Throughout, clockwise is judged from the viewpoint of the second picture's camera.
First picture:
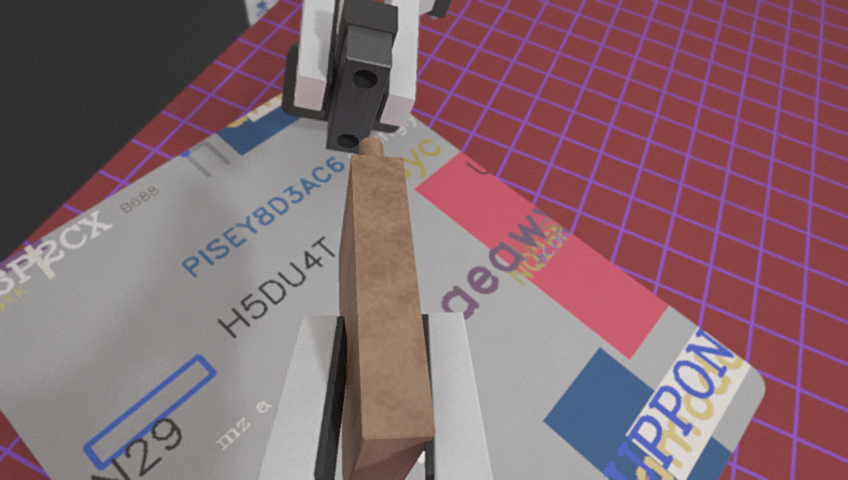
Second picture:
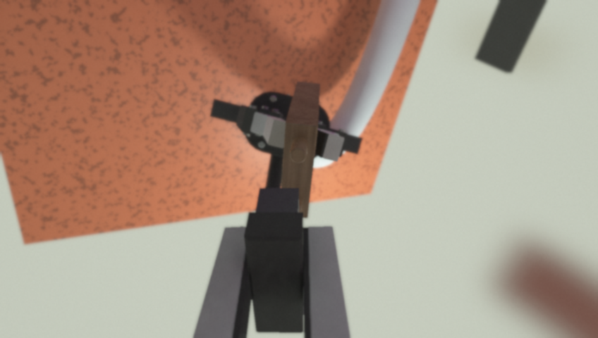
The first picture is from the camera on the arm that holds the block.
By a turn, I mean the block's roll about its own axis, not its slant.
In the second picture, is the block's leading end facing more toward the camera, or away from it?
Toward
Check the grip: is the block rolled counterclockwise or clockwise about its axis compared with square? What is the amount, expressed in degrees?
11.3° counterclockwise
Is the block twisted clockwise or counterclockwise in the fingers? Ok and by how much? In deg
11.3° counterclockwise
